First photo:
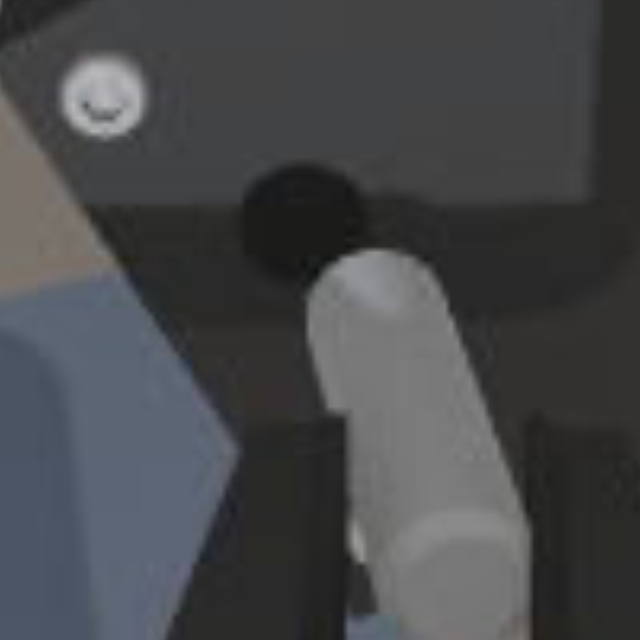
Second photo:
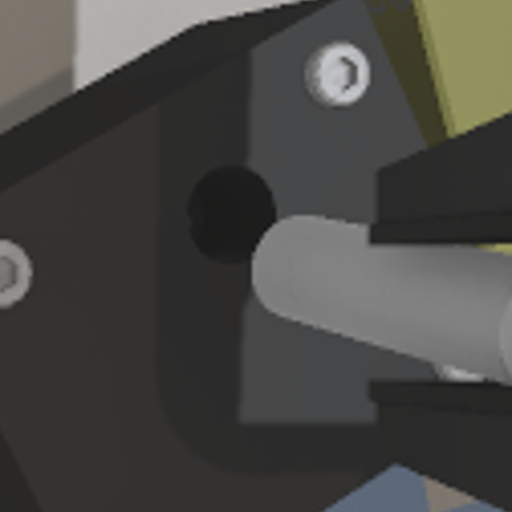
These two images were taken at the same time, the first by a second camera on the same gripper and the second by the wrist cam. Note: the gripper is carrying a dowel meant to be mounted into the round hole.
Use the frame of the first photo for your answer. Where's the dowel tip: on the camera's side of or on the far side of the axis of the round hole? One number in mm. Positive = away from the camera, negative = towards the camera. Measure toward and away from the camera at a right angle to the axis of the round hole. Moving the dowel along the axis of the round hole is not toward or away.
1
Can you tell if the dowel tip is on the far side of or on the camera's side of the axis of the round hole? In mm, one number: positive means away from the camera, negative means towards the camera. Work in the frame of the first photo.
1
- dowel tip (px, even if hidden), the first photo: (372, 306)
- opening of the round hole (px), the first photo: (304, 225)
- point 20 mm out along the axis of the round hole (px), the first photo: (306, 378)
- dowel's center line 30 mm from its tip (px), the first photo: (459, 584)
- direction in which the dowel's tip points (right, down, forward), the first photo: [-0.08, -0.34, 0.94]
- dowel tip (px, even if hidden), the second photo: (291, 265)
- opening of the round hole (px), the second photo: (231, 215)
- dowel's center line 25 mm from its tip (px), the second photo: (505, 317)
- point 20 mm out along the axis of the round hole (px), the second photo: (375, 214)
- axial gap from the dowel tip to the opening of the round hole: 10 mm
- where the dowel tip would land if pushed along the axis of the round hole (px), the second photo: (224, 262)
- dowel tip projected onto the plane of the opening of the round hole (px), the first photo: (368, 232)
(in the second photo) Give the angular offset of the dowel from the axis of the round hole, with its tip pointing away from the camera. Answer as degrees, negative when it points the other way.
-0.1
